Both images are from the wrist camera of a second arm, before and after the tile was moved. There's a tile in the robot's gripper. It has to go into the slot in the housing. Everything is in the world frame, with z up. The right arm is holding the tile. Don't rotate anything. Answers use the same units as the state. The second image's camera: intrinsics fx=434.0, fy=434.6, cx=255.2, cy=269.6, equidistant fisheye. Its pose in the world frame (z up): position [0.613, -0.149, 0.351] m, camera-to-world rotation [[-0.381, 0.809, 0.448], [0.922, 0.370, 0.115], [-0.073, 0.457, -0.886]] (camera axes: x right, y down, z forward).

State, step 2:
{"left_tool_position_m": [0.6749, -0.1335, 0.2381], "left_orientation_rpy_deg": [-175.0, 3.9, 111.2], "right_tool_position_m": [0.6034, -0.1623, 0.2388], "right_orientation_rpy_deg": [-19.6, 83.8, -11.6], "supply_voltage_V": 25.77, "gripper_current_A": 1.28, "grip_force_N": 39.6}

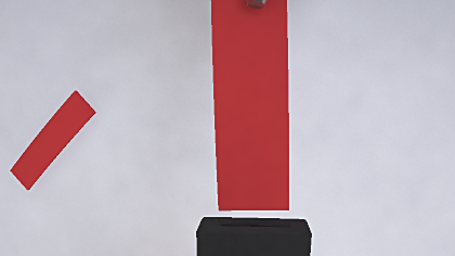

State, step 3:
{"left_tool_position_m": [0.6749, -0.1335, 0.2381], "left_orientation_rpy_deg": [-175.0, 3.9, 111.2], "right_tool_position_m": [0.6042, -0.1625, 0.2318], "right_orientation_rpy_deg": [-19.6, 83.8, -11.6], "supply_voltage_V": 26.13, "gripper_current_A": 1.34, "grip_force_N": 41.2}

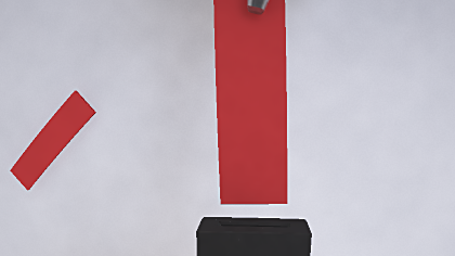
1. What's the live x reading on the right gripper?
0.6042 m
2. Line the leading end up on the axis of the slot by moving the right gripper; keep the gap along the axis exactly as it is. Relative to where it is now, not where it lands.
[-0.0001, 0.0002, 0.0000]
